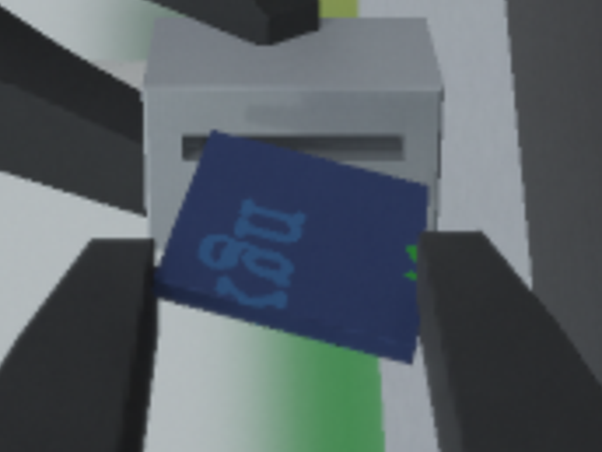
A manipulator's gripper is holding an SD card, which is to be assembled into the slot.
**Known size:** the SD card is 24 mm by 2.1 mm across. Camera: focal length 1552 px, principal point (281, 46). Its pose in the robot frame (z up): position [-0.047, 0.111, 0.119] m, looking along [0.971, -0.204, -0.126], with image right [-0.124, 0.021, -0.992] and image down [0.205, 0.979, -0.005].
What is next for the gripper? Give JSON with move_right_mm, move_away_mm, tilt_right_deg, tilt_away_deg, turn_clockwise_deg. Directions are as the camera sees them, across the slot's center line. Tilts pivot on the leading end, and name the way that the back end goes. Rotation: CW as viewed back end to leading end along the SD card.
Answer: {"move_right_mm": -2.5, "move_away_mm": 1.8, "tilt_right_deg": 7, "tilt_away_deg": 1, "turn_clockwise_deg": -13}
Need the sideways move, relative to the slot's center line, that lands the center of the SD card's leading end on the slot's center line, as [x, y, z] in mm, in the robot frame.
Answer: [1.4, 1.6, 2.3]
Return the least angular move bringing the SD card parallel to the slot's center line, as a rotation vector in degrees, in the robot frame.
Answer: [-4, -6, 0]
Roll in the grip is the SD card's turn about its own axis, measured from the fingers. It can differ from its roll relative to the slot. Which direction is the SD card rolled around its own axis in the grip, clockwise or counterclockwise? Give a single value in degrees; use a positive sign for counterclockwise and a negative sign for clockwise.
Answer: -14
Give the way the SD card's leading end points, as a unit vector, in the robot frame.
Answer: [0.81, -0.54, -0.23]
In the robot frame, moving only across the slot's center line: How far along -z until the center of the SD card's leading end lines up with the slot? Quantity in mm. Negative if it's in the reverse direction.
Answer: -2.3
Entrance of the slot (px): (294, 148)
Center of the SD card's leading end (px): (318, 165)
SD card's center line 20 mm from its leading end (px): (297, 256)
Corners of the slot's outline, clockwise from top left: (182, 135), (406, 135), (405, 161), (182, 161)
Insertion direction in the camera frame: [-0.01, -0.37, 0.93]
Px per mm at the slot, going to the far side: 8.1
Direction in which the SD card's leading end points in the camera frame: [0.12, -0.36, 0.92]
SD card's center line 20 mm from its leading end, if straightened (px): (324, 257)
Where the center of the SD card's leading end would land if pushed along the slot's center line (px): (315, 132)
